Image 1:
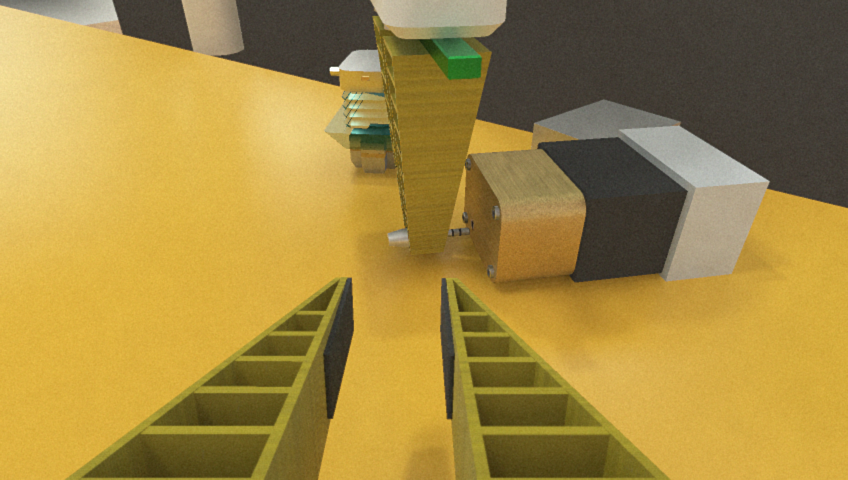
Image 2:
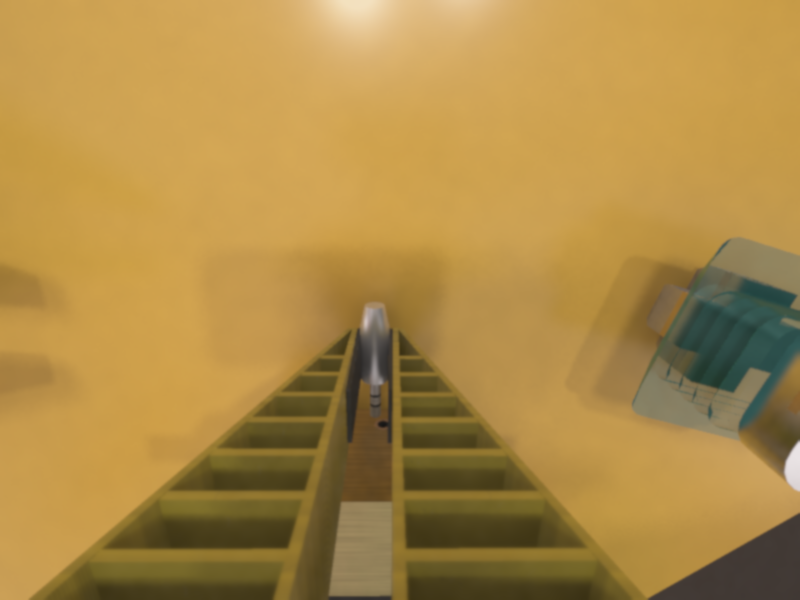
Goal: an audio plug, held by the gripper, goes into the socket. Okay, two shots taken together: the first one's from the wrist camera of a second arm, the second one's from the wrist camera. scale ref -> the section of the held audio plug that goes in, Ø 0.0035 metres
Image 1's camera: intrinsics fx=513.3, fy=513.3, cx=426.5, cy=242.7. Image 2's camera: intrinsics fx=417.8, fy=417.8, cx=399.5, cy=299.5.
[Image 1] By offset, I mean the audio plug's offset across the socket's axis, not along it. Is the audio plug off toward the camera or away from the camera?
toward the camera

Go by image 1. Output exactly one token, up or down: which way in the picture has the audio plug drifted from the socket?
down

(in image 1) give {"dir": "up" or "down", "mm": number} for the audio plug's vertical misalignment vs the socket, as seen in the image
{"dir": "down", "mm": 2.9}
